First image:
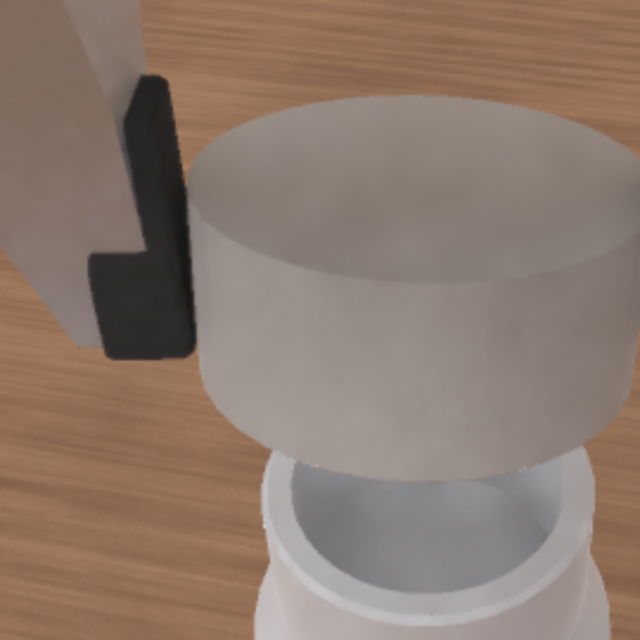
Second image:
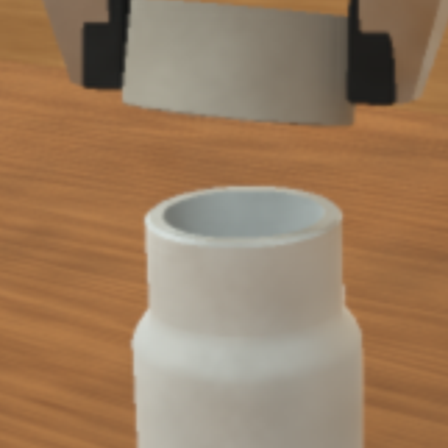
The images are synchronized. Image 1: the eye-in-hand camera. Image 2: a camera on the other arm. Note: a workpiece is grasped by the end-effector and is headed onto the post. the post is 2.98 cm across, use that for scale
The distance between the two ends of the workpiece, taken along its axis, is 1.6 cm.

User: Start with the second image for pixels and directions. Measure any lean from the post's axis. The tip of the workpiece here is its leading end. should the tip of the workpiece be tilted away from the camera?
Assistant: yes
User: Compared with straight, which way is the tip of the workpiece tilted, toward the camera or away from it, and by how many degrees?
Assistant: Toward the camera, 11°
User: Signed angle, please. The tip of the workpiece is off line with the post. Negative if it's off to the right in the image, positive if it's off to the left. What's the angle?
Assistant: 8°
